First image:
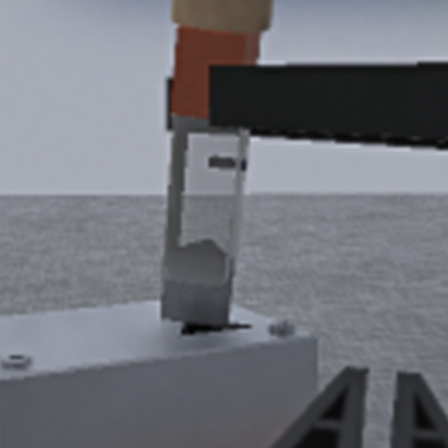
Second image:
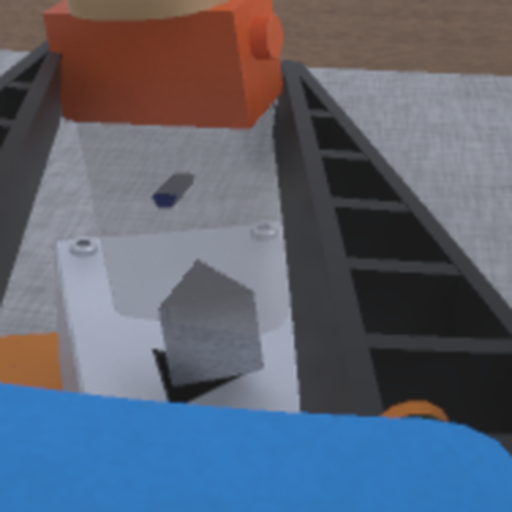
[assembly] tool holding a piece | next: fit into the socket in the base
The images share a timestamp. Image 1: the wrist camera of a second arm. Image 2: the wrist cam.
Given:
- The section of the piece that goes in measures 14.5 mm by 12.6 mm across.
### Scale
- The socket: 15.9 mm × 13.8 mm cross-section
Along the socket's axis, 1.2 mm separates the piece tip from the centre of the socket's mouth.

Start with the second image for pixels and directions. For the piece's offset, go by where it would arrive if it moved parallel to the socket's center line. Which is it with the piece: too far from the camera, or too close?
Too far from the camera, 1.4 mm.
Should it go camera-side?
Yes.
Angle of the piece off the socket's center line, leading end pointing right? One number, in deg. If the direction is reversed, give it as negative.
+9
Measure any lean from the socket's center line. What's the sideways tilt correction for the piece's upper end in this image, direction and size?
Right, 9°
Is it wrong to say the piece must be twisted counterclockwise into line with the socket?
No
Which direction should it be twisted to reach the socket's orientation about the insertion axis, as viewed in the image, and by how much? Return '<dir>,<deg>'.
counterclockwise,36
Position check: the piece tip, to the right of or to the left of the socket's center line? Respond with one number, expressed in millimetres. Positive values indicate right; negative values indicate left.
+3.5
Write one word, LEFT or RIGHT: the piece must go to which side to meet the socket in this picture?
LEFT
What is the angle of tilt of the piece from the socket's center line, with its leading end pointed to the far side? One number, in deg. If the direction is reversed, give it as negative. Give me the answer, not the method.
+2
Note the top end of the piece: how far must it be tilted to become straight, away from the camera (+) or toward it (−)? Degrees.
2°
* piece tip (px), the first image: [197, 317]
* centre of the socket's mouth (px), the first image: [207, 326]
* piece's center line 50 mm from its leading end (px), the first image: [216, 82]
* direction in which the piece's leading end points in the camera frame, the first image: [-0.10, 0.94, 0.31]
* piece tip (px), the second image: [215, 364]
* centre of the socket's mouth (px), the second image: [193, 375]
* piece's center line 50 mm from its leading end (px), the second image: [168, 75]
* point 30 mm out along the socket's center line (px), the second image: [195, 207]
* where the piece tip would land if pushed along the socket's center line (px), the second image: [215, 370]
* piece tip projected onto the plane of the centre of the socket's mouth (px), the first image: [197, 322]
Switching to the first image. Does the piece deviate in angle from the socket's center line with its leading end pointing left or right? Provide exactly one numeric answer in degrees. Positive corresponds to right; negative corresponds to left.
-4
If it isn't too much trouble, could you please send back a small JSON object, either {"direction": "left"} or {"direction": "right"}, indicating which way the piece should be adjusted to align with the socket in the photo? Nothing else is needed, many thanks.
{"direction": "right"}
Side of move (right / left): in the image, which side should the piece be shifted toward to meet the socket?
Right
